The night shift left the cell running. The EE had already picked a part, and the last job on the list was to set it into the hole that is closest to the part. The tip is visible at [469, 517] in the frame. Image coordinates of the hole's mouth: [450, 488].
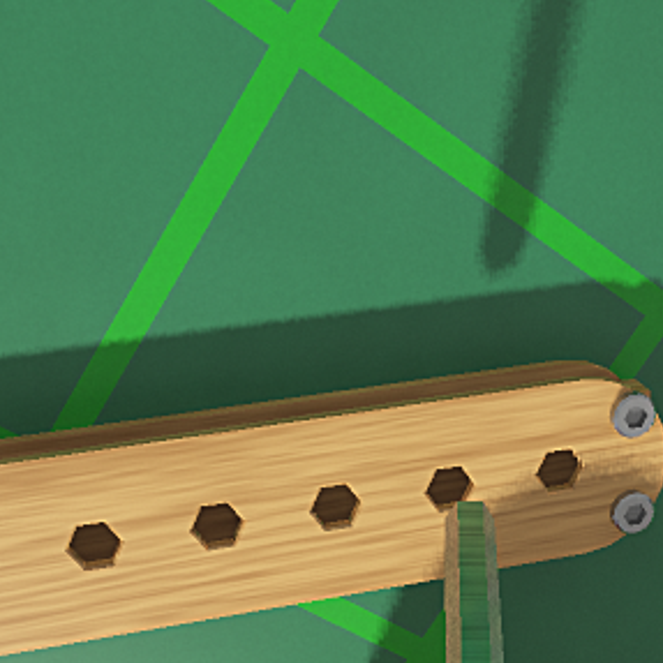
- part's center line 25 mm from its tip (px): [474, 642]
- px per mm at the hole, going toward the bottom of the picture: 7.0
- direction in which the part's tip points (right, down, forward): [-0.03, -0.61, 0.79]
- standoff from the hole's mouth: 14.0 mm
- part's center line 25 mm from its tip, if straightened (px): [532, 608]
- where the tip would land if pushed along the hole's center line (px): [440, 476]
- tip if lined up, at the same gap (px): [479, 530]

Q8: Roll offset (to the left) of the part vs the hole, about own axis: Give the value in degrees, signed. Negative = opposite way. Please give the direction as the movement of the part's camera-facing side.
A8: -4

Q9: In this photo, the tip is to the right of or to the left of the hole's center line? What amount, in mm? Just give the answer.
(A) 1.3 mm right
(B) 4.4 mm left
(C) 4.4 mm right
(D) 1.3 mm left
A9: D

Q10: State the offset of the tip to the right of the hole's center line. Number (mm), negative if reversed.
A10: -1.3

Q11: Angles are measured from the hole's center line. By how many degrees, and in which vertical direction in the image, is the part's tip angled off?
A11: 9° up

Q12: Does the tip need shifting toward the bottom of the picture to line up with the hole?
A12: yes

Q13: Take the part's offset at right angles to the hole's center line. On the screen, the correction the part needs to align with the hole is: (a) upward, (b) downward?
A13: (b) downward

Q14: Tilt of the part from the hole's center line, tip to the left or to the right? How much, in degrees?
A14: right, 14 degrees

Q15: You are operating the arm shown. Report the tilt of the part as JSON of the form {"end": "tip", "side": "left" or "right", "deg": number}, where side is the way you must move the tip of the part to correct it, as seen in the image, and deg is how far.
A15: {"end": "tip", "side": "left", "deg": 14}
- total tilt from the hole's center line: 17 degrees
